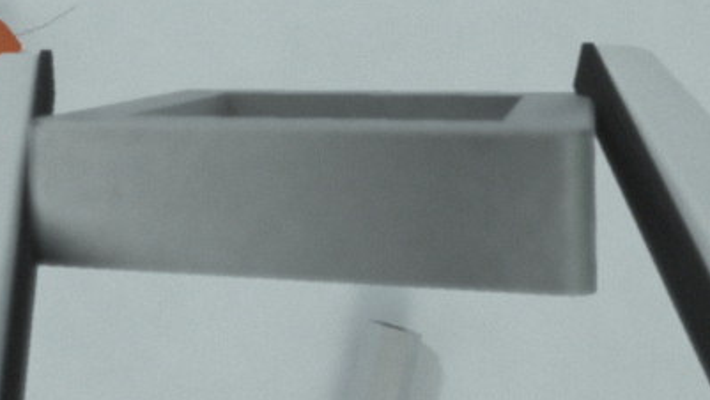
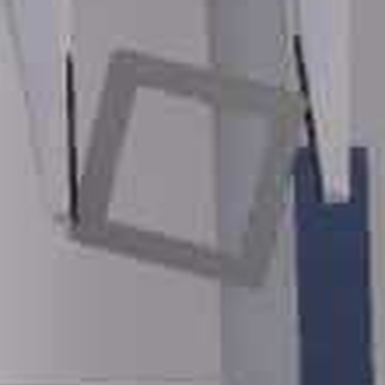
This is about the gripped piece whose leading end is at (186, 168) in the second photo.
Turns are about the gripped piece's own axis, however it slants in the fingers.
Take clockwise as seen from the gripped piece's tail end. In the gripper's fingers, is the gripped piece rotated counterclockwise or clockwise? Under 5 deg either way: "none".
Counterclockwise
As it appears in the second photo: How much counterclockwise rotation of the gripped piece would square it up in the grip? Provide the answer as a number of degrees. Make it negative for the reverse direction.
19.2
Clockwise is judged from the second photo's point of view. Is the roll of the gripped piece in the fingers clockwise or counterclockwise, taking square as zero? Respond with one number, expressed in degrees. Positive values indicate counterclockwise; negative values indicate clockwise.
-19.2
